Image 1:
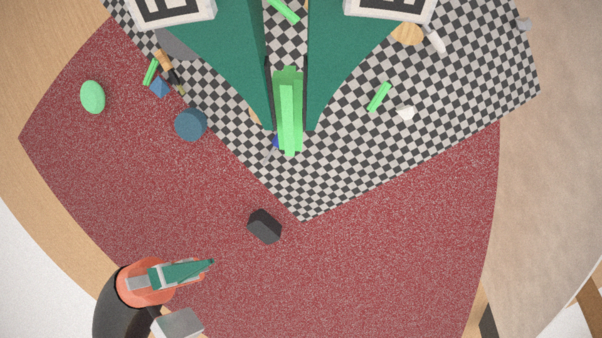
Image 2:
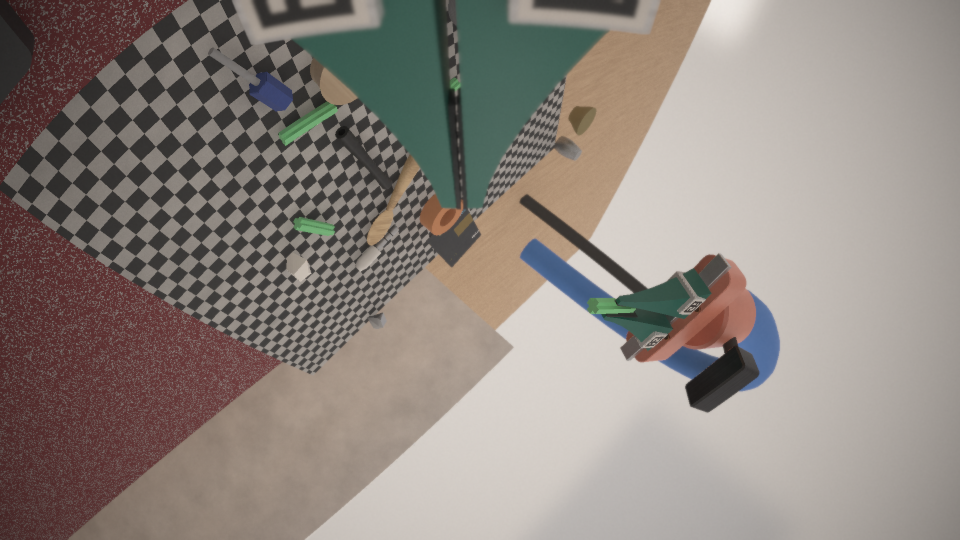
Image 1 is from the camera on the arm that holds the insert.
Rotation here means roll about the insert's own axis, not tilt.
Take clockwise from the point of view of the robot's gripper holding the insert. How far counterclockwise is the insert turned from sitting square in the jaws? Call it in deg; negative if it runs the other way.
-6
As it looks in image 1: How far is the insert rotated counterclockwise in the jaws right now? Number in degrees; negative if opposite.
-6
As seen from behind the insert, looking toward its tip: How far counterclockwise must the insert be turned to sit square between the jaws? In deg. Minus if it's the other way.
6
